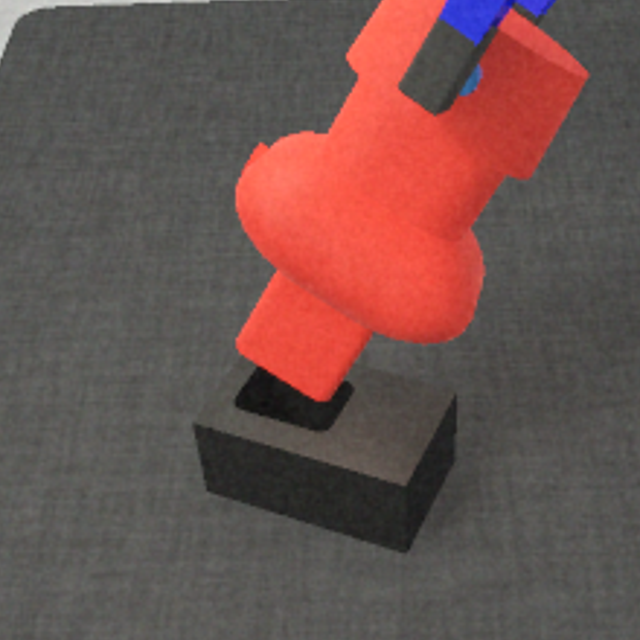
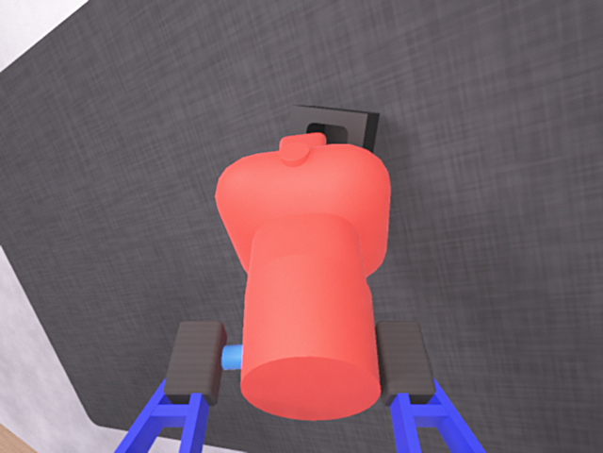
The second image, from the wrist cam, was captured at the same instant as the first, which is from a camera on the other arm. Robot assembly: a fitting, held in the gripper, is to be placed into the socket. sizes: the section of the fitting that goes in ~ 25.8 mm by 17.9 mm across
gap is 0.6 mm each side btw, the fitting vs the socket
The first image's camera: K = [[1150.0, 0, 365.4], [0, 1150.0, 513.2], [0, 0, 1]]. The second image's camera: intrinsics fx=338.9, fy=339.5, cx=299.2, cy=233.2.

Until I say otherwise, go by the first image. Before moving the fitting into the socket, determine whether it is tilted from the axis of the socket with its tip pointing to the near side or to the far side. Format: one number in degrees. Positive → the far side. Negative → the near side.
-9

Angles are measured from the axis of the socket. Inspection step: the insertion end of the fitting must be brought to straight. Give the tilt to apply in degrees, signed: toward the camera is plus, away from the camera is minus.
-9°

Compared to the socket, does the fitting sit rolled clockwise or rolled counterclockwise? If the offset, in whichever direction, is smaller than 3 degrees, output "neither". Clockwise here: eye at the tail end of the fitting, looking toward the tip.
Counterclockwise

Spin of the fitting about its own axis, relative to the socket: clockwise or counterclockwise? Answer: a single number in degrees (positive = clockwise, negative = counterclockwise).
-8

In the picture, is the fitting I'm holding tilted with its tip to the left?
Yes

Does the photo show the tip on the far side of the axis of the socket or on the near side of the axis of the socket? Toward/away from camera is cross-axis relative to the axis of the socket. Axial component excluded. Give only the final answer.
Near side

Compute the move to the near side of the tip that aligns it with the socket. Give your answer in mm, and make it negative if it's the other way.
-3.0

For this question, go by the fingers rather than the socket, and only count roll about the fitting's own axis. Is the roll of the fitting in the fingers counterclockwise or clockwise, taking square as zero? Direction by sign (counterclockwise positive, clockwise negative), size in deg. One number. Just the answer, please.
8
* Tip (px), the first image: (287,363)
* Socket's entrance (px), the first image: (294,395)
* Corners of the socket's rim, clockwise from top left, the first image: (263,357), (358,384), (327,435), (228,406)
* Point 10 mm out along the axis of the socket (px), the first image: (290,365)
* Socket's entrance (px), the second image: (324,156)
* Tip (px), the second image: (306,161)
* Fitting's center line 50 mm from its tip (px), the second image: (308,255)
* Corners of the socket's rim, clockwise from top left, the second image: (307,121), (349,127), (340,189), (301,182)
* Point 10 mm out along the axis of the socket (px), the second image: (316,159)
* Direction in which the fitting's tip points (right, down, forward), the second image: [0.00, -0.73, 0.68]
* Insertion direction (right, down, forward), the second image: [0.40, -0.32, 0.86]
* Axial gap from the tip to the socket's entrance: 13.5 mm
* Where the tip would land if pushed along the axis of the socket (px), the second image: (317,157)
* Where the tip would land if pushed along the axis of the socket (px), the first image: (292,403)

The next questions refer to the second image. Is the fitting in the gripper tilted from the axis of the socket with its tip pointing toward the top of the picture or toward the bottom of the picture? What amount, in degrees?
Up, 33 degrees

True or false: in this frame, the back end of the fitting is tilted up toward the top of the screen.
False
